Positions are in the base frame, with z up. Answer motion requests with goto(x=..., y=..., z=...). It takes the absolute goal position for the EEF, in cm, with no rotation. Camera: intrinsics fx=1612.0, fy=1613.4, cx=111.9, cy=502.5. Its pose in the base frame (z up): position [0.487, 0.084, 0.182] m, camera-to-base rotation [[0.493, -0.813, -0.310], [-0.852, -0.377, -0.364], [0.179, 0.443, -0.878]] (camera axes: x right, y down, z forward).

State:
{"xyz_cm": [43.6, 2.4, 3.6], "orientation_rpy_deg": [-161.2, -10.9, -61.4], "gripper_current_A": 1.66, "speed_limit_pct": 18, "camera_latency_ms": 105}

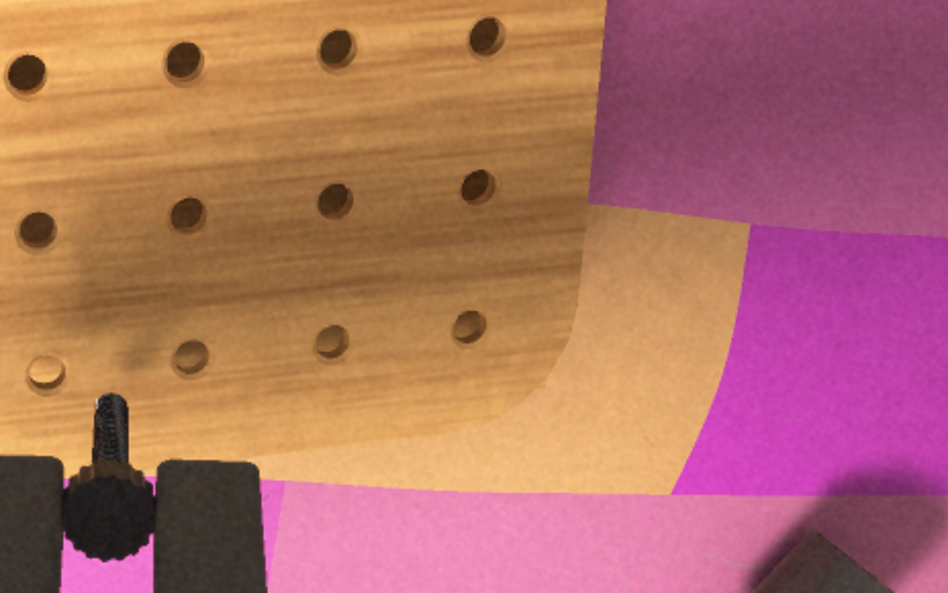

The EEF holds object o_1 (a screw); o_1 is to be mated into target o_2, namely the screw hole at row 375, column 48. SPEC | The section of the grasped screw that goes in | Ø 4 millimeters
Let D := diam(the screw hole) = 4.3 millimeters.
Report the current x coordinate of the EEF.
43.6 cm

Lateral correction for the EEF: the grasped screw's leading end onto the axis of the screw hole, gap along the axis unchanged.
goto(x=43.4, y=3.0, z=3.6)

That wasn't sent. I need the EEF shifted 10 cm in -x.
goto(x=33.6, y=2.4, z=3.6)
